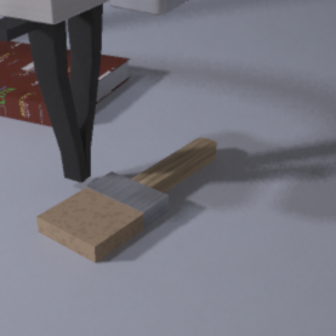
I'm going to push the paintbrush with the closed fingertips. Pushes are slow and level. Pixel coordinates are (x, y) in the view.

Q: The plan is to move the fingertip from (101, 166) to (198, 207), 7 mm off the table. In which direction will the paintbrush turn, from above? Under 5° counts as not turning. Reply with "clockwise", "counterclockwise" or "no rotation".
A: clockwise

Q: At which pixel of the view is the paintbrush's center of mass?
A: (132, 195)

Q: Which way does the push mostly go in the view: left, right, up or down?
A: right
